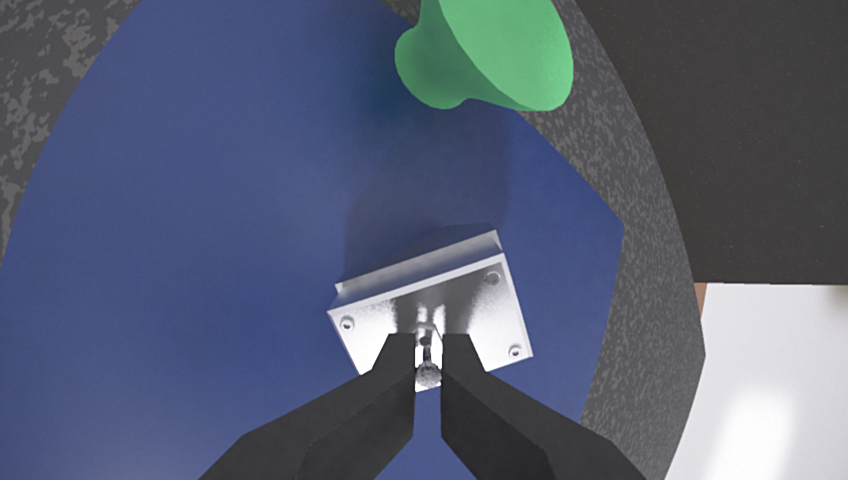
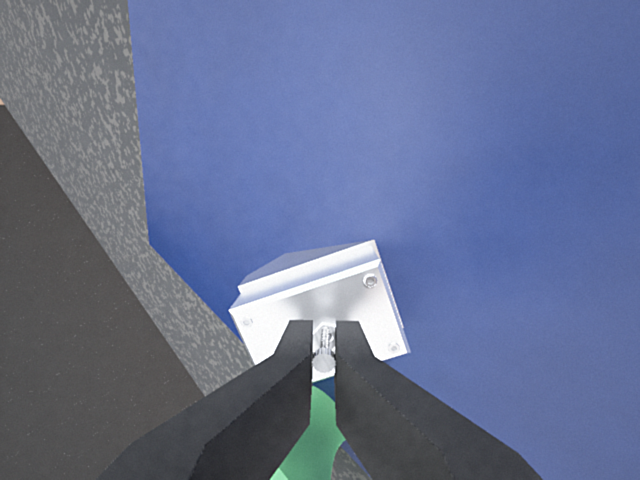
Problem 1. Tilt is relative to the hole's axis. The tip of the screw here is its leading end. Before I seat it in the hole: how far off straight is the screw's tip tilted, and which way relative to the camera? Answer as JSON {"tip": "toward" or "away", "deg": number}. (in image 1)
{"tip": "away", "deg": 5}

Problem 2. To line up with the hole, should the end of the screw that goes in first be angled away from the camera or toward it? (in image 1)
toward

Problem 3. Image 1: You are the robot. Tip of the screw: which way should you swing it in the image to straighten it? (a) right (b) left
a

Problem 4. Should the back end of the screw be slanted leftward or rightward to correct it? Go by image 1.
It should be slanted leftward.

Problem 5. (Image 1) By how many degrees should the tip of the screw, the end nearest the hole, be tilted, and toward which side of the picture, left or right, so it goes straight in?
2° to the right

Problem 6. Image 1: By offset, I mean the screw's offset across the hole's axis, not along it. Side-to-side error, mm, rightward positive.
0.6 mm

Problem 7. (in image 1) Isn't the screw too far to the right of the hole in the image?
Yes

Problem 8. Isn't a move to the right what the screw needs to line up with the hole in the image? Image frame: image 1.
No

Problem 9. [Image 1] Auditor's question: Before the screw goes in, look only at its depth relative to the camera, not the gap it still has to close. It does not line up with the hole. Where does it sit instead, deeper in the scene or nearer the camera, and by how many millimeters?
Deeper in the scene, 2.8 mm
